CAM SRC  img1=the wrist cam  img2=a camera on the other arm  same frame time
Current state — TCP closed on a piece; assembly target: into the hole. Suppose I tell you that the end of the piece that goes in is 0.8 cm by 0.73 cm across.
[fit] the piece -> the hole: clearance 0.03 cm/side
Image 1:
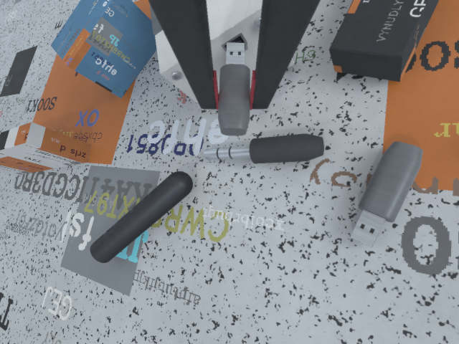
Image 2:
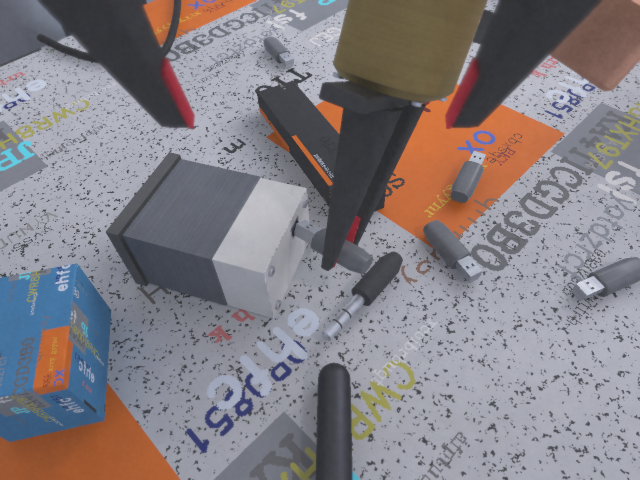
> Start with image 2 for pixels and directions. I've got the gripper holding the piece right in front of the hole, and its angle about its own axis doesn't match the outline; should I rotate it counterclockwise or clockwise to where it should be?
Rotate it 28° counterclockwise.
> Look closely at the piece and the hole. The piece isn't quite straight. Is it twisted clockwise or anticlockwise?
clockwise
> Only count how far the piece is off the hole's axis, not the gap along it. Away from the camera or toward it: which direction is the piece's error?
Toward the camera.
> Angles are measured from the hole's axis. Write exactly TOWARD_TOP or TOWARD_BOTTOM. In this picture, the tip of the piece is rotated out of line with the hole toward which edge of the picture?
TOWARD_TOP
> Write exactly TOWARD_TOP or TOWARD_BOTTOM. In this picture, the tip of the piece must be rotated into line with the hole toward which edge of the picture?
TOWARD_BOTTOM
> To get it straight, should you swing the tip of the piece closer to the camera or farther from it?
closer
